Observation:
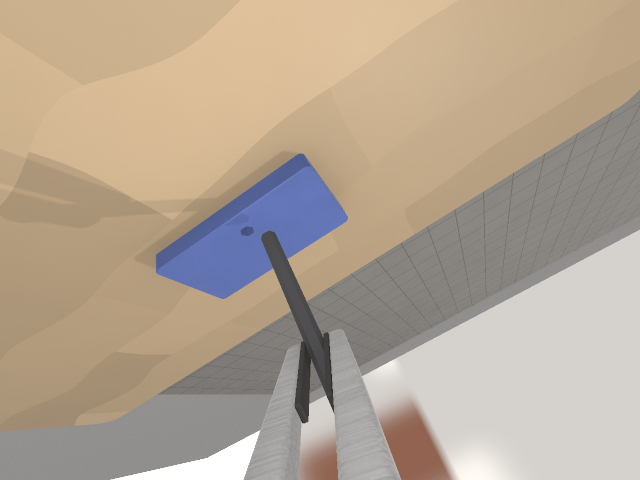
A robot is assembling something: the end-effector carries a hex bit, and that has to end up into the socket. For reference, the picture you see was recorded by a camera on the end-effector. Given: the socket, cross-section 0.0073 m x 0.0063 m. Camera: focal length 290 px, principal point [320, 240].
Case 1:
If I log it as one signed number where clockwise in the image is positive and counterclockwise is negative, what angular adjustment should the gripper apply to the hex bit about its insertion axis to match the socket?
-19°

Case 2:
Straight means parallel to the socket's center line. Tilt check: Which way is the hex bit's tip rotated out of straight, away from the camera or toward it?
The tip is rotated 4° toward the camera.

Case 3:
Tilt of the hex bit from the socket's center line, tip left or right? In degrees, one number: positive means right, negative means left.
-5

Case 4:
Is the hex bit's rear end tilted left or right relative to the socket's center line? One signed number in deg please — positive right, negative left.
+5

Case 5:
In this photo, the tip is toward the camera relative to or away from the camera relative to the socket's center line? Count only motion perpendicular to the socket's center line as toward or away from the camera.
toward
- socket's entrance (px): [247, 231]
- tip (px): [267, 235]
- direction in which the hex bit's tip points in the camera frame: [-0.42, -0.75, 0.51]
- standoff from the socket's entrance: 11.4 mm
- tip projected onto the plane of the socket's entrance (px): [262, 218]
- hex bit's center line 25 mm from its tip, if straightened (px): [282, 279]
